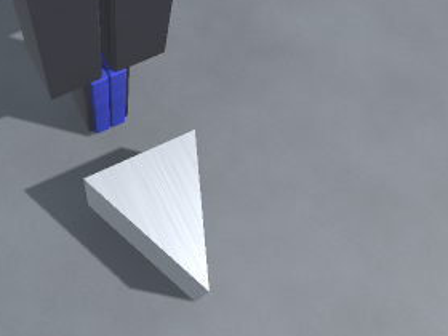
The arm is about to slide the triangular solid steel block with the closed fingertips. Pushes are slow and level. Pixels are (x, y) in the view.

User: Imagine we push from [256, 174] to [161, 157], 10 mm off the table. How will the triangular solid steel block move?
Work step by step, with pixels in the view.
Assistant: In the view, it goes mostly left.
The center of mass is at [158, 210]. Projected to the push's height, it's at [157, 214].
The push's line passes above the center of mass.
Pushing left, above the center of mass, turns it counterclockwise.
Answer: It slides, and turns counterclockwise by about 45° (seen from above).
